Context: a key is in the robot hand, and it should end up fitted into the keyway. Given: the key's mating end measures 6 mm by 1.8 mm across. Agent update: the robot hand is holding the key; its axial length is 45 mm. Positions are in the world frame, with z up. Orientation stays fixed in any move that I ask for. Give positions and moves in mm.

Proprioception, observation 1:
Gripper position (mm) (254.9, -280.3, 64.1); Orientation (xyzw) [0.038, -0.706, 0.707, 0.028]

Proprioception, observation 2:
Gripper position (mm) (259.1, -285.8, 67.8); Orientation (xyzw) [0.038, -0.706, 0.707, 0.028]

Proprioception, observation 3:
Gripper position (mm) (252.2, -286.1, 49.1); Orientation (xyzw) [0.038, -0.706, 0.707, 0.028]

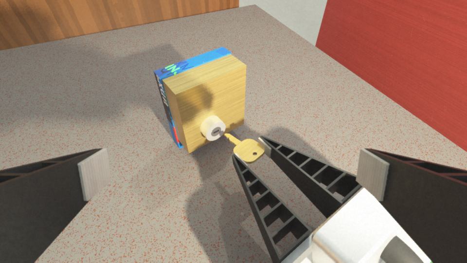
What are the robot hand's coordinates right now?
(252.2, -286.1, 49.1)
